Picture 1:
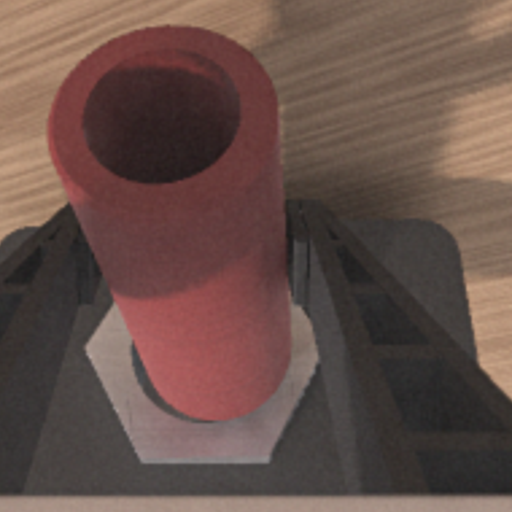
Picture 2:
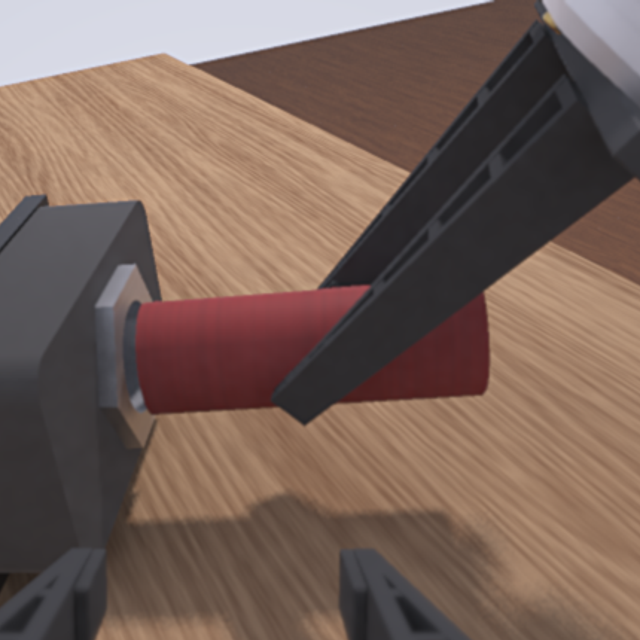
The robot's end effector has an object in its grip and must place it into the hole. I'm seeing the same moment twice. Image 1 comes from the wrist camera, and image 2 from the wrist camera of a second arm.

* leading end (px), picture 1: (217, 343)
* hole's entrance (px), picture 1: (204, 346)
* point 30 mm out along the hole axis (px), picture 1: (197, 291)
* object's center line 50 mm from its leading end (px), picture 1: (192, 240)
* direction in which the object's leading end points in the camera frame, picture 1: [0.09, 0.60, 0.80]
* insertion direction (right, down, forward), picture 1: [0.04, 0.60, 0.80]
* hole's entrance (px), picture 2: (139, 356)
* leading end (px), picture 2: (149, 358)
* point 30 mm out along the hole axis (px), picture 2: (245, 352)
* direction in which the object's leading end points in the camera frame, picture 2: [-0.99, 0.06, 0.13]
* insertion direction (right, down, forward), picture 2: [-0.98, 0.03, 0.17]
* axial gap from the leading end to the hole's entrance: 4 mm
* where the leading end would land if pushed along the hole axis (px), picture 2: (136, 359)
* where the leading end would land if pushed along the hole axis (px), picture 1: (218, 349)
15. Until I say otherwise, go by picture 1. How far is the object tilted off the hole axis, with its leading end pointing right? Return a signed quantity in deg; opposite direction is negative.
3
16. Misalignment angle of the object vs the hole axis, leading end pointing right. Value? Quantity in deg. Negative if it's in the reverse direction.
3
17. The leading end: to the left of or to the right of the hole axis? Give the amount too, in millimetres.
right, 3 mm
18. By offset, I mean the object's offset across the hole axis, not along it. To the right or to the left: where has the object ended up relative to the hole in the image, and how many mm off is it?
To the right, 3 mm
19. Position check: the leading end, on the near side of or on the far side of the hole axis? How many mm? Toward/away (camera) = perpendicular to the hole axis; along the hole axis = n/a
near side, 1 mm
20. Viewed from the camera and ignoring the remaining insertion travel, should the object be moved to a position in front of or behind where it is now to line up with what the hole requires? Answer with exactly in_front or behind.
behind
